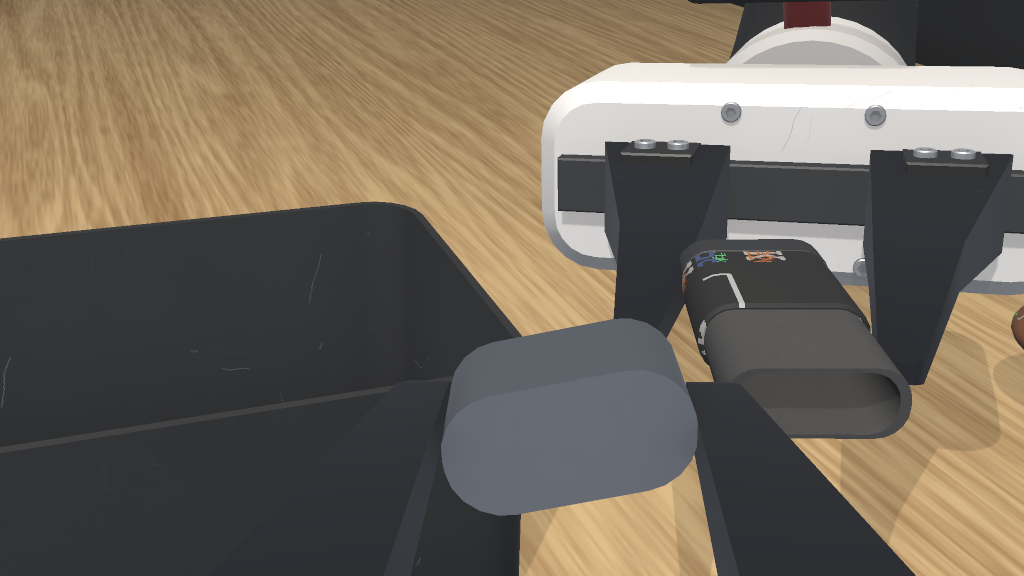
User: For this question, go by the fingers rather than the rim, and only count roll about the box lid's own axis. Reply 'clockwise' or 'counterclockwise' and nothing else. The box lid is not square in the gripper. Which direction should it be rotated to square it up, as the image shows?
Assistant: clockwise

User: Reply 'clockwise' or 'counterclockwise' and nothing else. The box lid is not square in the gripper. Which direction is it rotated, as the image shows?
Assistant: counterclockwise

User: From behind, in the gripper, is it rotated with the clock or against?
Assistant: against

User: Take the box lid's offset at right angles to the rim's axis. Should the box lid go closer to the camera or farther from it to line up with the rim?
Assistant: Farther

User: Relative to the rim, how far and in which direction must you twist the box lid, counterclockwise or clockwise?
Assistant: Twist it 11° clockwise.

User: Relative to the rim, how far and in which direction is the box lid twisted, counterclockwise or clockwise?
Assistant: It's twisted 11° counterclockwise.

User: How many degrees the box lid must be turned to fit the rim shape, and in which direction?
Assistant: 11° clockwise

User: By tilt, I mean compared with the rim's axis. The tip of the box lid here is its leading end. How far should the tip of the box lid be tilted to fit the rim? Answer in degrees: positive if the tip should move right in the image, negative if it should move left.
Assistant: +2°

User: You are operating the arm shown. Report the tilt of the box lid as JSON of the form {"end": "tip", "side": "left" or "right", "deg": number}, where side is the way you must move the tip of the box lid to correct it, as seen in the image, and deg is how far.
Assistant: {"end": "tip", "side": "right", "deg": 2}

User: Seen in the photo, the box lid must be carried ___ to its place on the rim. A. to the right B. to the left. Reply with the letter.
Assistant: A

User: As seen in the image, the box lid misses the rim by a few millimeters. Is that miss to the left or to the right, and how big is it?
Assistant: To the left, 31.5 mm

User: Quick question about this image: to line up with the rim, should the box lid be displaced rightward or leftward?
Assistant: It should be displaced rightward.
